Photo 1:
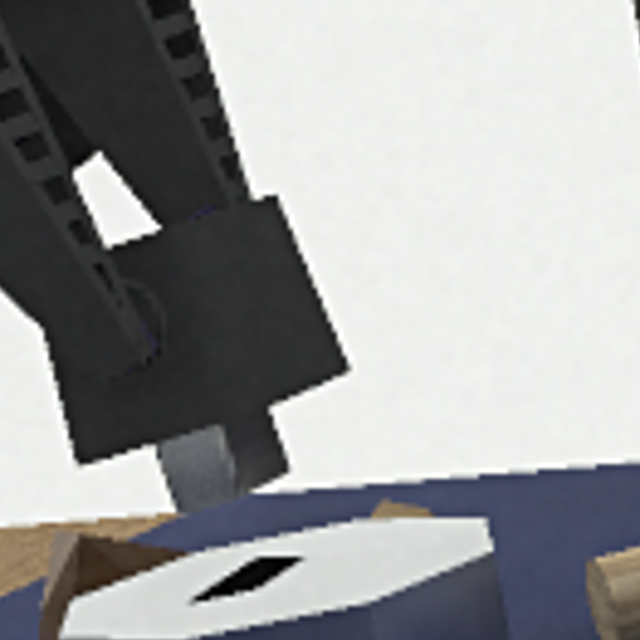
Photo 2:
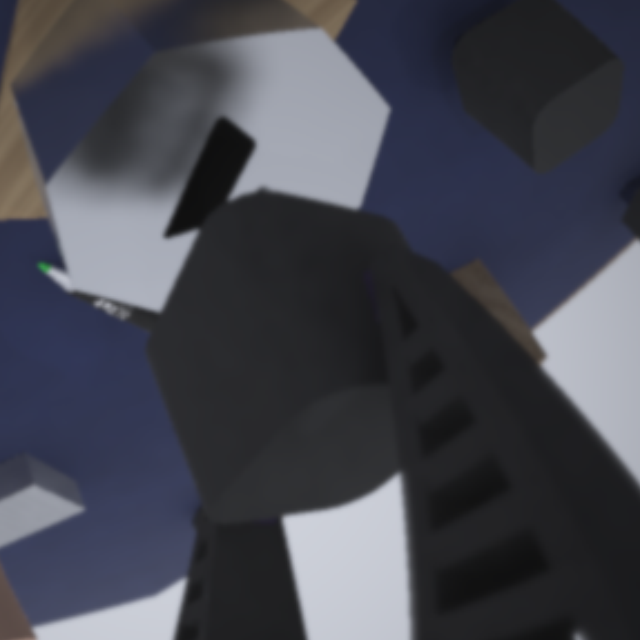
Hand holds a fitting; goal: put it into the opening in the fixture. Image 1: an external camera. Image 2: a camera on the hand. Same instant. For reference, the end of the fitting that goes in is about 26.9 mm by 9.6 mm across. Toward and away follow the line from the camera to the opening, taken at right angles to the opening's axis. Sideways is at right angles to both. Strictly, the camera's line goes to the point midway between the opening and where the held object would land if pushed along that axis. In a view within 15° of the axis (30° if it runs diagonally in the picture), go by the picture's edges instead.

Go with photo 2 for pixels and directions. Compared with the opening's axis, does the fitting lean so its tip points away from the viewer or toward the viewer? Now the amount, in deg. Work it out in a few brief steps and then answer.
If it were straight, the fitting would be seen about 55° from end-on
It's seen about 47° from end-on
Its rear end leans 55 - 47 = 8° toward the viewer, so its tip points away from the viewer
=> 8° away
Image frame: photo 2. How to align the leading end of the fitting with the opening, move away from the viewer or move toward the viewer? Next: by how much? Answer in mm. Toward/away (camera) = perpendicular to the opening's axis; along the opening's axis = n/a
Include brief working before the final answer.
Photo 2: tip at (250, 249), opening at (212, 183)
Photo 1: tip at (241, 492), opening at (251, 576)
Let g be the gap along the axis, d the offset away from photo 2's camera, and s the offset to the right in photo 2
s ≈ -0.6 mm
In photo 2 it looks 12.8 mm out along the axis: 0.74 g + 0.67 d = 12.8
In photo 1 it looks 12.6 mm out along the axis: 0.98 g - 0.18 d + 0.07 s = 12.6
Solving: g = 13.6 mm, d = 4.0 mm
=> 4.0 mm toward
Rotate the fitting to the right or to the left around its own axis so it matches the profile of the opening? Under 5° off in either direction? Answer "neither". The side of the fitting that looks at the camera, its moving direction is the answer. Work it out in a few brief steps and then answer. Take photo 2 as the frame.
Across its tip, its midline runs from (226, 245) to (272, 252)
Matched to the opening, that would run from (226, 245) to (272, 252)
So it's rolled about 0°
=> neither
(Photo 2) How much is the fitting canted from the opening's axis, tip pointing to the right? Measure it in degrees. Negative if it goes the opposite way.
4
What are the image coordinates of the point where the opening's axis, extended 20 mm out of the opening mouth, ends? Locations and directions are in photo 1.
(225, 448)
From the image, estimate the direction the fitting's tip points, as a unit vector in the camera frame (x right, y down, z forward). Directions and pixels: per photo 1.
[0.32, 0.95, 0.05]
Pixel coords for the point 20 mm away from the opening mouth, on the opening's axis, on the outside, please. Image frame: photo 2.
(262, 262)
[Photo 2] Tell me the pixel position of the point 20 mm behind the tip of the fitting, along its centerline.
(292, 339)
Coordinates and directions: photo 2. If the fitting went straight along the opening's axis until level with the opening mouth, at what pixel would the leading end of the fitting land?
(217, 197)
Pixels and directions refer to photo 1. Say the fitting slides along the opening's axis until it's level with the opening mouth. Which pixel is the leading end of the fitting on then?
(259, 580)
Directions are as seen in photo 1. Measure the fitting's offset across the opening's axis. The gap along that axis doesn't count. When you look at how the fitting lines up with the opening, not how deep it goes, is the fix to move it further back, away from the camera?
Yes
